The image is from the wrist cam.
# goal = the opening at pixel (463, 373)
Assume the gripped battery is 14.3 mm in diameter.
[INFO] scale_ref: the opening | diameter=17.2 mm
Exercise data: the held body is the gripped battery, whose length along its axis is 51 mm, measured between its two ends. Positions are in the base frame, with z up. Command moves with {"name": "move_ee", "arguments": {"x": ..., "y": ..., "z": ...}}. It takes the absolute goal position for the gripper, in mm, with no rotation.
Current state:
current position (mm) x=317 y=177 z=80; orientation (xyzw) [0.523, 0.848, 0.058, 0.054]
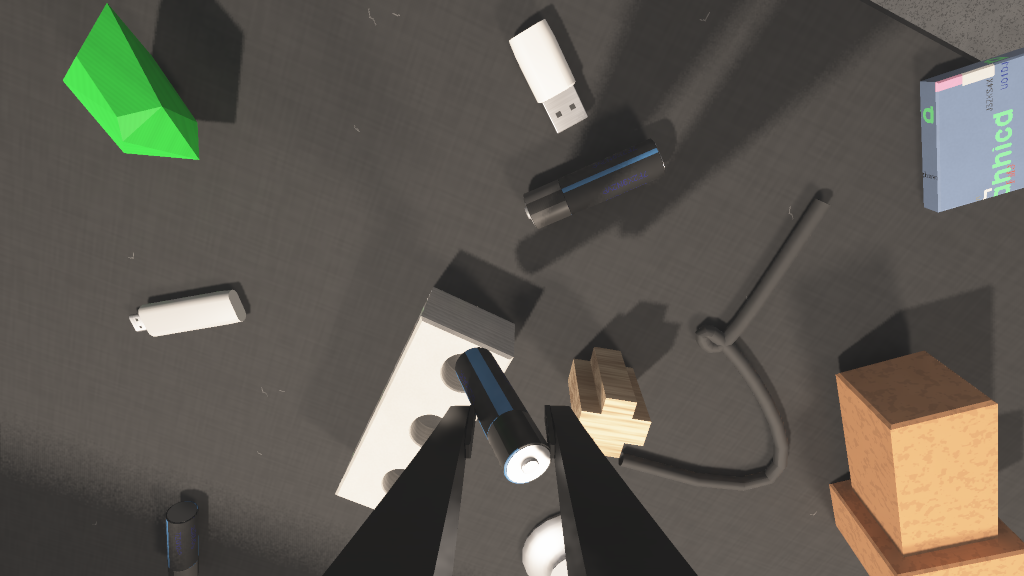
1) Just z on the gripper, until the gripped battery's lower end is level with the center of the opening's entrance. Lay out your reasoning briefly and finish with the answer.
Now at x=317 y=177 z=80
Move by x=0 y=0 z=-13
x: 317 + 0 = 317
y: 177 + 0 = 177
z: 80 - 13 = 67
Final answer: {"name": "move_ee", "arguments": {"x": 317, "y": 177, "z": 67}}
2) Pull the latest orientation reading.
[0.523, 0.848, 0.058, 0.054]
